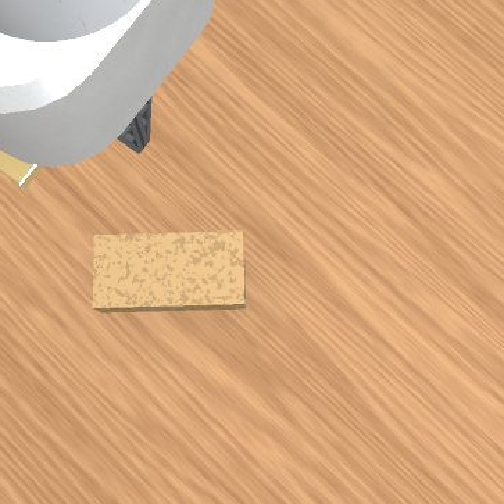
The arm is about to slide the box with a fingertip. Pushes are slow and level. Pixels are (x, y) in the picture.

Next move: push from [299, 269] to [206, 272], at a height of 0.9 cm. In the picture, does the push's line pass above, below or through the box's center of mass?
Through it

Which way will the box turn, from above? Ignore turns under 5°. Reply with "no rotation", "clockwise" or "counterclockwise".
no rotation
